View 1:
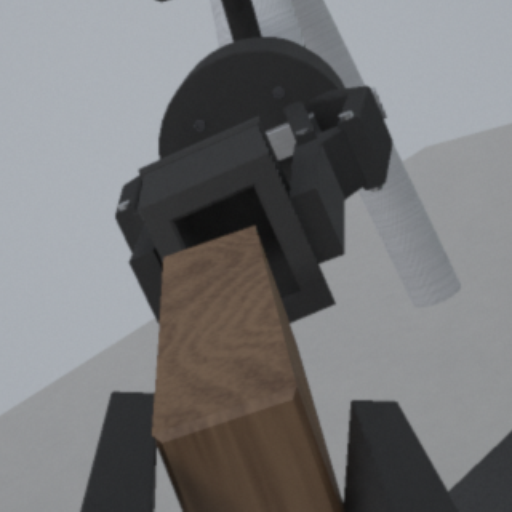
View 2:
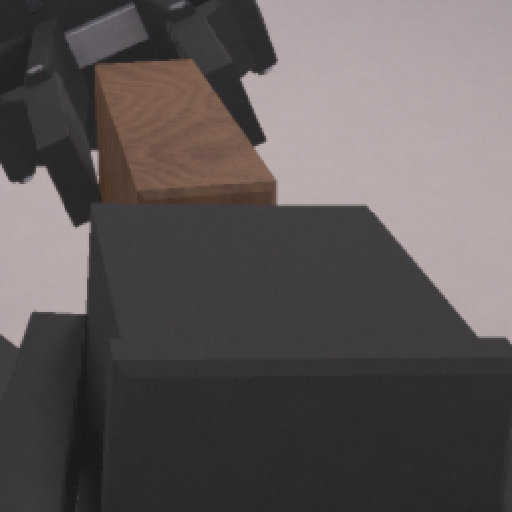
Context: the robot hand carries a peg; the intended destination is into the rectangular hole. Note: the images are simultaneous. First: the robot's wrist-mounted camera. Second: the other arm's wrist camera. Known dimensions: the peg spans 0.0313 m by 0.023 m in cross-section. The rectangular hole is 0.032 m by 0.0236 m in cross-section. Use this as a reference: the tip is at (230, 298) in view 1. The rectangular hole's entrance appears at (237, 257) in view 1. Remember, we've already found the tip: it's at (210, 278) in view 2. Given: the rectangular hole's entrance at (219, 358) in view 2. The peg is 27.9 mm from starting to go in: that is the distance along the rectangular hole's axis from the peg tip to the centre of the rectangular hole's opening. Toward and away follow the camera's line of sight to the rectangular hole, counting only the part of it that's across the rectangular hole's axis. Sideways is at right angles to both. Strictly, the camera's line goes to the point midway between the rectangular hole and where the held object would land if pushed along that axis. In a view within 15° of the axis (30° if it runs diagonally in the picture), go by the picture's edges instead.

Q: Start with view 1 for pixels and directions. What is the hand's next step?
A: Twist the peg 5° counterclockwise, as seen from its tail end. Move the peg 3.4 mm right and 1.2 mm to the near side. Then push it straight in.
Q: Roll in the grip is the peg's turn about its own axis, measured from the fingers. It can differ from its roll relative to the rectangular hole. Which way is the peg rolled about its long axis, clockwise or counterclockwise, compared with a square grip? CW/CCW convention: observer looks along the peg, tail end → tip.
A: Counterclockwise
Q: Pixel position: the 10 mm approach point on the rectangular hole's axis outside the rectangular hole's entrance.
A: (239, 268)
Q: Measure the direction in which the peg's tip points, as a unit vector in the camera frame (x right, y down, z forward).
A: [0.00, -0.18, 0.98]
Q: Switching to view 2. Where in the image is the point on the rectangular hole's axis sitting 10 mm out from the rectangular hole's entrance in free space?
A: (207, 326)
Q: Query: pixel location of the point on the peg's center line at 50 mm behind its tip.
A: (167, 178)
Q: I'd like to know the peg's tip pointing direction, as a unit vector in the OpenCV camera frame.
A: [0.11, 0.21, -0.97]
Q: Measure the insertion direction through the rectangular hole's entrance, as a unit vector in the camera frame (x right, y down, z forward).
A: [0.11, 0.22, -0.97]
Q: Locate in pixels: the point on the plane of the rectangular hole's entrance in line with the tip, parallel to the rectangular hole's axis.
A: (244, 359)
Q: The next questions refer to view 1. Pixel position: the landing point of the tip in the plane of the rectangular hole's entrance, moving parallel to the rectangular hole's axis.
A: (226, 263)
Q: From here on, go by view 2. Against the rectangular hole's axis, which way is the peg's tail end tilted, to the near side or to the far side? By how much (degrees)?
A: 0°
